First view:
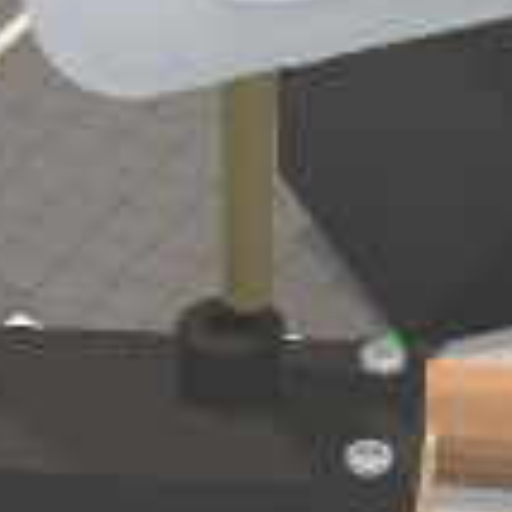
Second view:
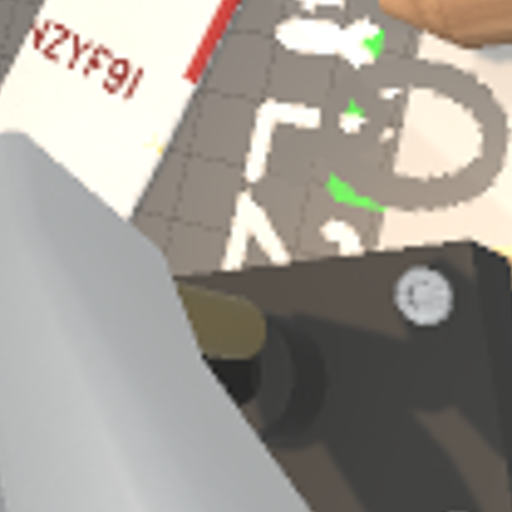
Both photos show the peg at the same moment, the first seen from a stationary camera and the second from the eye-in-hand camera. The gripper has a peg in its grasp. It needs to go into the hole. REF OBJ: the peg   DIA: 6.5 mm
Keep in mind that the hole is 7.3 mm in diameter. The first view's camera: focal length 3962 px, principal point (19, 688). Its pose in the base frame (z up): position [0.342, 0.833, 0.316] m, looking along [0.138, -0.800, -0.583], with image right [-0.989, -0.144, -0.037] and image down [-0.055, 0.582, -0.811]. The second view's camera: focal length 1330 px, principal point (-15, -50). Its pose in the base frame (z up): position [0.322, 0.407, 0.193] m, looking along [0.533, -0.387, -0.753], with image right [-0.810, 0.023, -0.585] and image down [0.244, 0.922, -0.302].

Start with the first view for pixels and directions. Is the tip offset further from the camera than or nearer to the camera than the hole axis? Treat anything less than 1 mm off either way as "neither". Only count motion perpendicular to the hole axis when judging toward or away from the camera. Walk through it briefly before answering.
The first view: tip at (247, 304), hole at (229, 321)
The second view: tip at (241, 329), hole at (230, 371)
Let g be the gap along the axis, d the offset away from the first view's camera, and s the offset to the right in the first view
s ≈ 2.3 mm
In the first view it looks 2.2 mm out along the axis: 0.86 g + 0.51 d = 2.2
In the second view it looks -4.5 mm across the axis (down is positive): -0.96 d - 0.29 s = -4.5
Solving: g = 0.2 mm, d = 4.0 mm
=> Further

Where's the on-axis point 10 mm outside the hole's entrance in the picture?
(229, 253)

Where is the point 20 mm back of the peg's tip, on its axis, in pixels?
(247, 167)

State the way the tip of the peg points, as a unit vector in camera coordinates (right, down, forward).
[0.04, 0.81, 0.58]

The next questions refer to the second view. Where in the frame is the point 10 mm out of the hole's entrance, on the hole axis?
(186, 365)

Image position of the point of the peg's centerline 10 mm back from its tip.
(198, 321)

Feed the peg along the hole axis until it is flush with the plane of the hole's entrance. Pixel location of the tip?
(242, 329)

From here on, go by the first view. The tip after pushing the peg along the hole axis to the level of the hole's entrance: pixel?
(247, 305)
